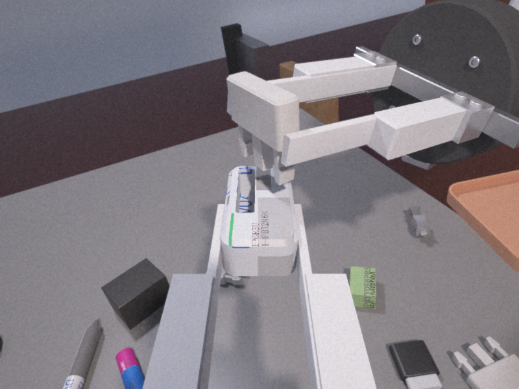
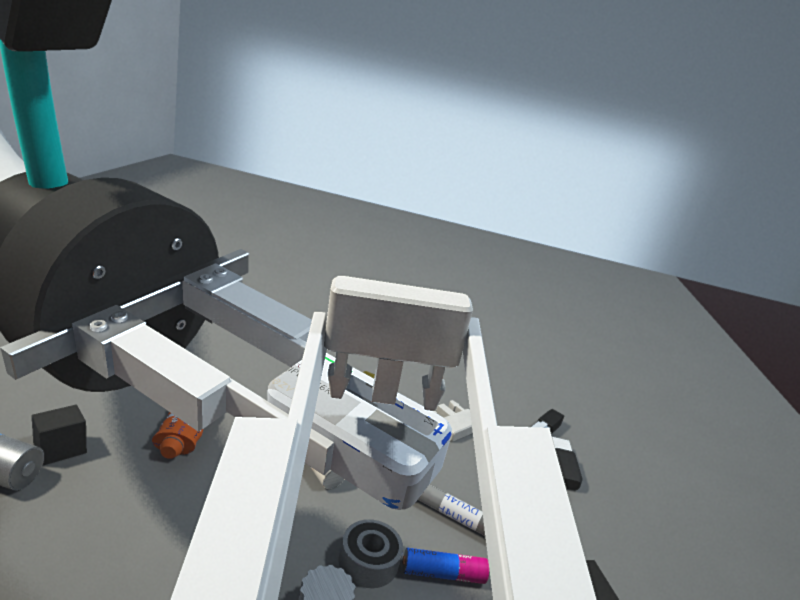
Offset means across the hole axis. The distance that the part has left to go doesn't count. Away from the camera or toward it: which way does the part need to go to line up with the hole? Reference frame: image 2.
away

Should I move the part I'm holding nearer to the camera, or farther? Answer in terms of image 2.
I should move it farther.

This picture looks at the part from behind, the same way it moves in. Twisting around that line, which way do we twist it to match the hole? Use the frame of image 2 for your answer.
Clockwise.

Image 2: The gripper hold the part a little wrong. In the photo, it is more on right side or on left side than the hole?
Left side

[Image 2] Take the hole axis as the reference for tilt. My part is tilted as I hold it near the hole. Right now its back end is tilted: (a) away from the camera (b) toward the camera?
a
